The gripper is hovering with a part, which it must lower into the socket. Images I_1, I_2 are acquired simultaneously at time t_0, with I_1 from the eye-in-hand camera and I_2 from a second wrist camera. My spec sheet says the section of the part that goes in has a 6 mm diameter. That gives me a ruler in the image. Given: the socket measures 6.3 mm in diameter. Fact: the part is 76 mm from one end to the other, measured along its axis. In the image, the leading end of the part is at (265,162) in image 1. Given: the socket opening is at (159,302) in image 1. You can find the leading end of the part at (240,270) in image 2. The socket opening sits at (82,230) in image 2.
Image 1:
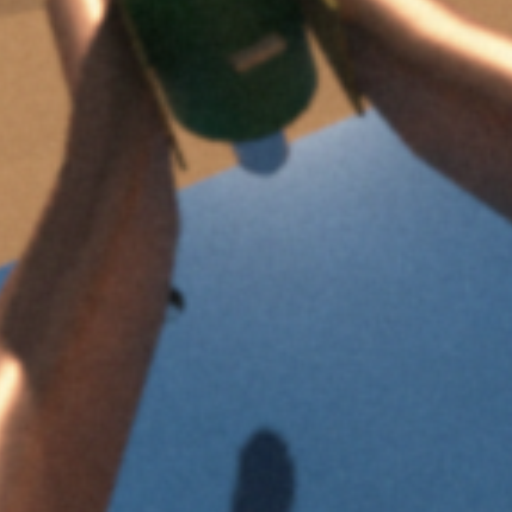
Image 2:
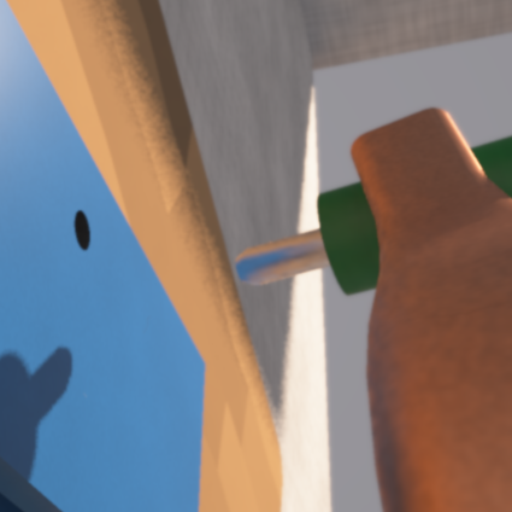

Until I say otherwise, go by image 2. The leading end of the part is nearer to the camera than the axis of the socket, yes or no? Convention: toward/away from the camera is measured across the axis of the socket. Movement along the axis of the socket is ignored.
No
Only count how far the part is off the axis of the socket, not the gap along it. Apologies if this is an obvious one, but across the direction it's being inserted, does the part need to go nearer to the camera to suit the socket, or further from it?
nearer
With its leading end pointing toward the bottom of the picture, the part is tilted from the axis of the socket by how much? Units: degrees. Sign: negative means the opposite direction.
9
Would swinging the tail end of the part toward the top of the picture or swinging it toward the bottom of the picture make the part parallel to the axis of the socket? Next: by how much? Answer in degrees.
Down, 9°
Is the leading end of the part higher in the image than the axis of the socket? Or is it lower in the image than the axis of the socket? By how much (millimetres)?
Lower, 9.2 mm
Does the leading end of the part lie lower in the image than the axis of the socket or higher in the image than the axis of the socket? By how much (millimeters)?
Lower, 9.2 mm
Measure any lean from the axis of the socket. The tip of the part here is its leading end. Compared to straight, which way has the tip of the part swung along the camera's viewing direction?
Away from the camera
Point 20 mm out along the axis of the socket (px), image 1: (148,215)
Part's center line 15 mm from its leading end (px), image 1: (239,84)
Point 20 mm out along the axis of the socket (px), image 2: (210,212)
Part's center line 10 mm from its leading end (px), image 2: (302,253)
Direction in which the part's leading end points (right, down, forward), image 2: [-0.87, 0.26, 0.42]
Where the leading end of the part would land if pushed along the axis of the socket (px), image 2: (115,284)
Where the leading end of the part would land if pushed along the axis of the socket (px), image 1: (265,259)
